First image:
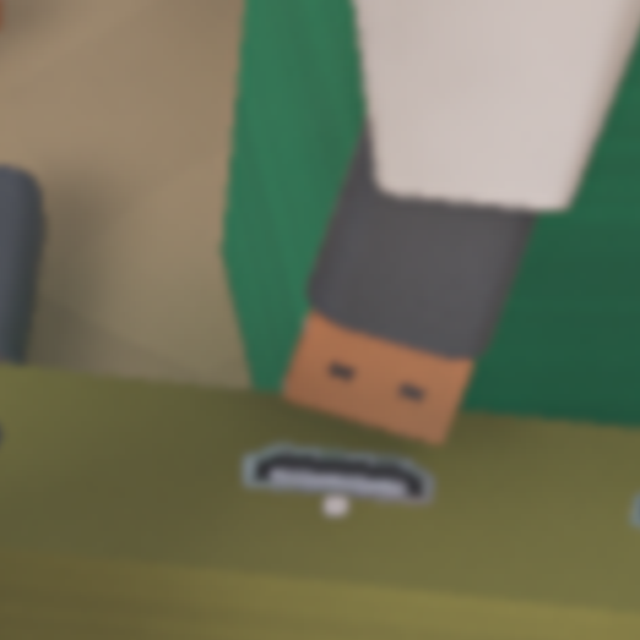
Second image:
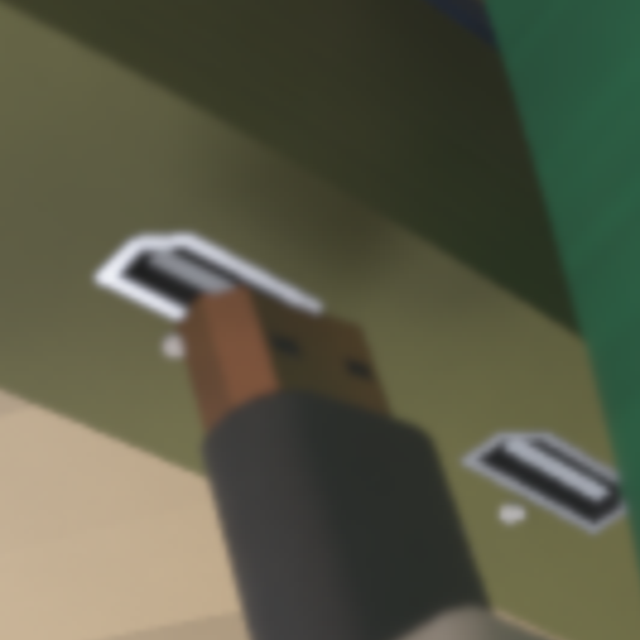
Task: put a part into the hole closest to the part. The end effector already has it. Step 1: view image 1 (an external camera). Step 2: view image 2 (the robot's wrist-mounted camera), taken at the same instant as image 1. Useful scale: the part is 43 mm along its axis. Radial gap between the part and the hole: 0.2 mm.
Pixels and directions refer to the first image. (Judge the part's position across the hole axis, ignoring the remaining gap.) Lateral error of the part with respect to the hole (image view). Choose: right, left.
Right

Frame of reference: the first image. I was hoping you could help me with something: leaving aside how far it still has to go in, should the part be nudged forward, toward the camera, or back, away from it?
forward

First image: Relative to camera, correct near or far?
Near

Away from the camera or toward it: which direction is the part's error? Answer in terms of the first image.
Away from the camera.

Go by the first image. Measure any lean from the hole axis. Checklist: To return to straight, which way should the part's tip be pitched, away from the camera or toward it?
The tip should be pitched 2.1° away from the camera.

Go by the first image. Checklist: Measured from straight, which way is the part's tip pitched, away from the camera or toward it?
The tip is pitched 2.1° toward the camera.

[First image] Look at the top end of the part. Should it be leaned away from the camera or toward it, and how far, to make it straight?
Toward the camera, 2.1 degrees

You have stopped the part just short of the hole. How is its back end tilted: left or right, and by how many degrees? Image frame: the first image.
Right, 12.1°

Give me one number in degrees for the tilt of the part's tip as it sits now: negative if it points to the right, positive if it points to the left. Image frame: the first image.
+12.1°

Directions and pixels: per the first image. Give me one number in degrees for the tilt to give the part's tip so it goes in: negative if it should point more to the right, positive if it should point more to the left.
-12.1°
